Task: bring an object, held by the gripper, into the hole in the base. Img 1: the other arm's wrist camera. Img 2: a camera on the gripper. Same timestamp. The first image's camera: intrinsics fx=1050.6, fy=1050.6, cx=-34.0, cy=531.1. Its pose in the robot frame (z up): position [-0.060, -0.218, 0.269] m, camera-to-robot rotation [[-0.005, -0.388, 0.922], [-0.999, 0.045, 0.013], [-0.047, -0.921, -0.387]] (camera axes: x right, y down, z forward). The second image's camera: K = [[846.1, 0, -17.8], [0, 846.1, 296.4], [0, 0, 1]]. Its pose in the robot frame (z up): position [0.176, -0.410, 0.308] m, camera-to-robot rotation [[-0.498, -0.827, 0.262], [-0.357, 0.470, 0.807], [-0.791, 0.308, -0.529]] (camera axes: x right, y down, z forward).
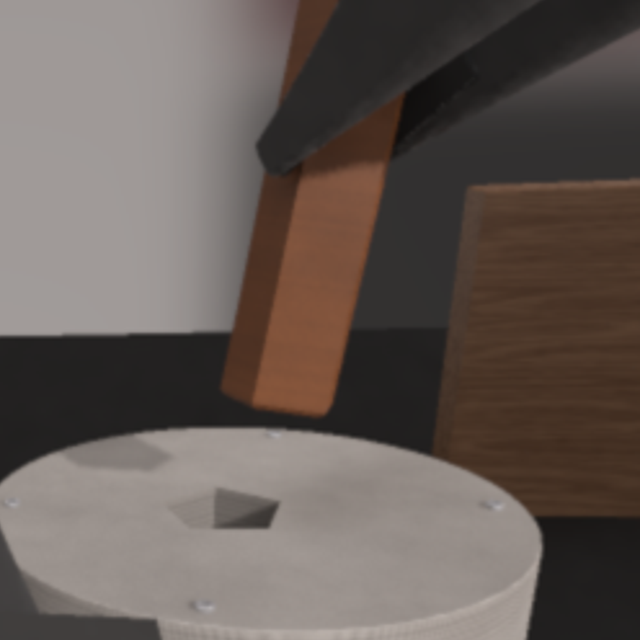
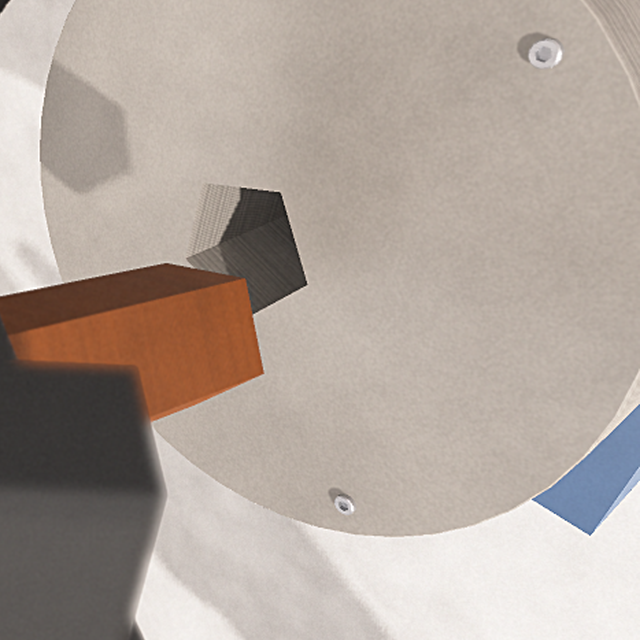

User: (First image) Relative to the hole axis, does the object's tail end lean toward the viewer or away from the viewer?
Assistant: away
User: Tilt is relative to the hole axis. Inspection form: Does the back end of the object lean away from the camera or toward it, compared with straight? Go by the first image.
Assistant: The back end leans 8° away from the camera.
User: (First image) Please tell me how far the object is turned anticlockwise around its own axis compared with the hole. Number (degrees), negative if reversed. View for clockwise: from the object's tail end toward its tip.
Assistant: 0
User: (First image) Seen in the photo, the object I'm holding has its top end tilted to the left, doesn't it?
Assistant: No
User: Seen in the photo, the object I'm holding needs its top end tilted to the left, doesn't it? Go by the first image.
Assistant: Yes
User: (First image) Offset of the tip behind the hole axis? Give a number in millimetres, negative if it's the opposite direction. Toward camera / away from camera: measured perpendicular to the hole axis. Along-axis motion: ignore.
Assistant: -10.8
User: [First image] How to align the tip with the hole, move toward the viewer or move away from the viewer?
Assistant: away
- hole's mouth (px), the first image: (222, 508)
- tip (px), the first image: (278, 404)
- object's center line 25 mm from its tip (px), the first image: (300, 302)
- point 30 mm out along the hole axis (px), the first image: (228, 401)
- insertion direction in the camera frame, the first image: [0.05, 0.92, 0.39]
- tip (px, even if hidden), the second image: (203, 330)
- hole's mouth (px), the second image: (241, 248)
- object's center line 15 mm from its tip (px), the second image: (153, 345)
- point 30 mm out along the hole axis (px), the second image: (148, 289)
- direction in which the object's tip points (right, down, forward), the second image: [0.76, -0.15, 0.64]
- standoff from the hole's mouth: 32.7 mm
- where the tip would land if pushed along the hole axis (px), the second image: (305, 279)
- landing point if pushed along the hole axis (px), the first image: (269, 526)
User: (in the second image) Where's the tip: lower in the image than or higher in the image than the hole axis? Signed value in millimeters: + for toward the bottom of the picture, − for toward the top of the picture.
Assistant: +11.8
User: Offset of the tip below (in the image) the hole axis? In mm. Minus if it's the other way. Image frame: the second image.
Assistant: +11.8
